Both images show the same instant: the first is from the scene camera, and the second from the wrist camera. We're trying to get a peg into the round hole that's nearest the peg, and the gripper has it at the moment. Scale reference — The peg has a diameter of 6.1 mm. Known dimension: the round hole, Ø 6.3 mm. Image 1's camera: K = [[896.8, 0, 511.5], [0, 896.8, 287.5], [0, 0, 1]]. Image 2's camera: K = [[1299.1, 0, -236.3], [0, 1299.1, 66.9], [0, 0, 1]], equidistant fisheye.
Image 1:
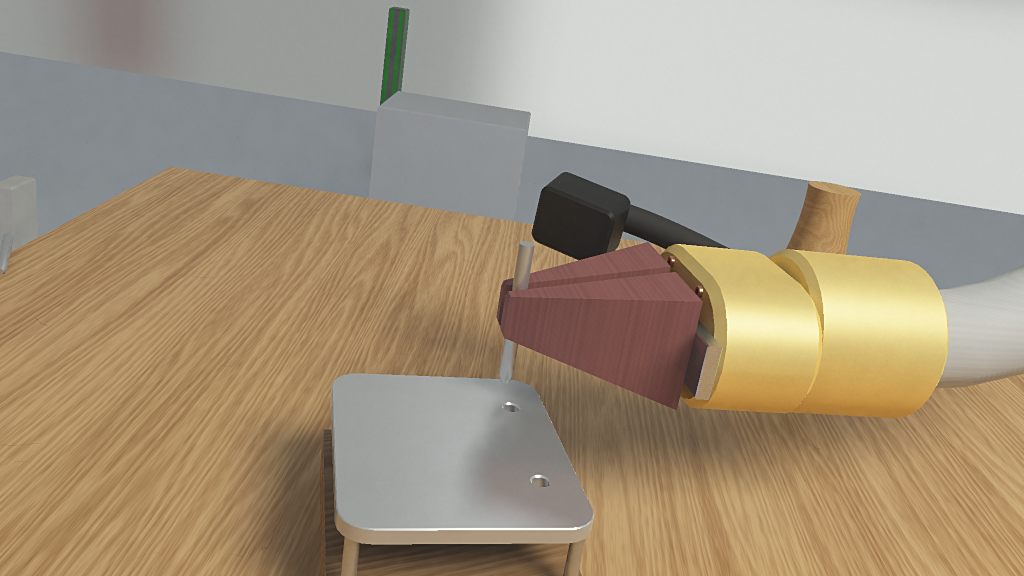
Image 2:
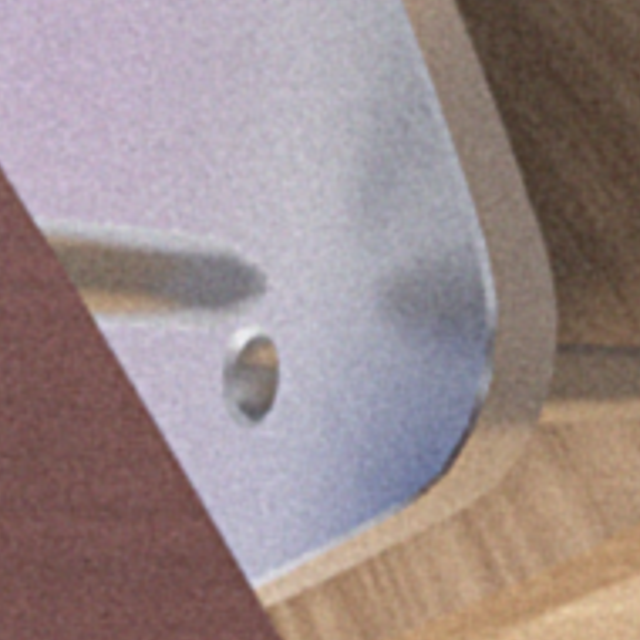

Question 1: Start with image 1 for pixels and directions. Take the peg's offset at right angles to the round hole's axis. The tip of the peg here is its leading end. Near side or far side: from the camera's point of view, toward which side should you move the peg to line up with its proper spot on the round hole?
Near side

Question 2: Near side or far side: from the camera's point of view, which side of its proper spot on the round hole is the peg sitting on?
Far side
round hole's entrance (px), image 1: [511, 407]
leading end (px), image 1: [504, 381]
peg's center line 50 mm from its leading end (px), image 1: [523, 268]
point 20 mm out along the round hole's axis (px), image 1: [518, 363]
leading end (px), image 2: [253, 286]
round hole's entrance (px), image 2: [249, 376]
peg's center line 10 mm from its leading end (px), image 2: [120, 275]
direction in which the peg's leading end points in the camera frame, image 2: [0.97, 0.14, 0.20]
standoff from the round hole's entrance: 6.1 mm
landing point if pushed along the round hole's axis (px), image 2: [326, 292]
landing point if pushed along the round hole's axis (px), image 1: [502, 394]
